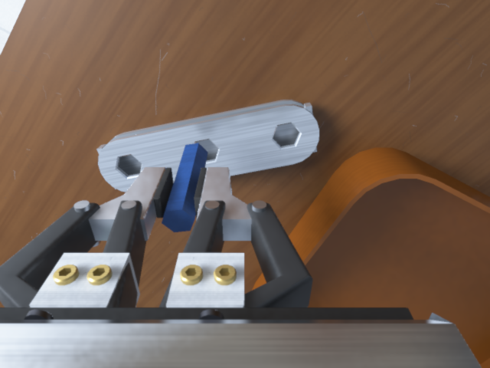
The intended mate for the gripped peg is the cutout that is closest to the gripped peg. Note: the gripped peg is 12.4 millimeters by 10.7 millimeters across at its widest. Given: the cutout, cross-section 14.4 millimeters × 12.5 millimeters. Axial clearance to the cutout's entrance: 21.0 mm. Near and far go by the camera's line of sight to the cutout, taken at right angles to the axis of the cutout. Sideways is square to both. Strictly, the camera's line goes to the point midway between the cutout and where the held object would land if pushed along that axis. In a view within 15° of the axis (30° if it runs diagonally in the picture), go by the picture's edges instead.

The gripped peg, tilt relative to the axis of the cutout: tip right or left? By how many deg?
3° left
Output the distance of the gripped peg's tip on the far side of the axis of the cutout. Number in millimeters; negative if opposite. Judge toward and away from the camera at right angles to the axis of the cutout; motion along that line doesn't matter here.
-6.8
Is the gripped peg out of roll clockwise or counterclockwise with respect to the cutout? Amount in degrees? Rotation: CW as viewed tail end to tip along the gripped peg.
3° clockwise
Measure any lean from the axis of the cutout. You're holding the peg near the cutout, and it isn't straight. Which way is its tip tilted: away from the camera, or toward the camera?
toward
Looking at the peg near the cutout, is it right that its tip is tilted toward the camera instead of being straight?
Yes
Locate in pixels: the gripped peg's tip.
(195, 153)
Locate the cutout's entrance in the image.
(205, 151)
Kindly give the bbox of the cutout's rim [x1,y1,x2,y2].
[192, 140, 218, 163]
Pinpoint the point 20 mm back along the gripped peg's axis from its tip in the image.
(188, 180)
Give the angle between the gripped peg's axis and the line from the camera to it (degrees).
34
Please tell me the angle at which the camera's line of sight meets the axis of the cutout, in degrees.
24
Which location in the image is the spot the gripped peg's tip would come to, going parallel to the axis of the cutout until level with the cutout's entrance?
(201, 137)
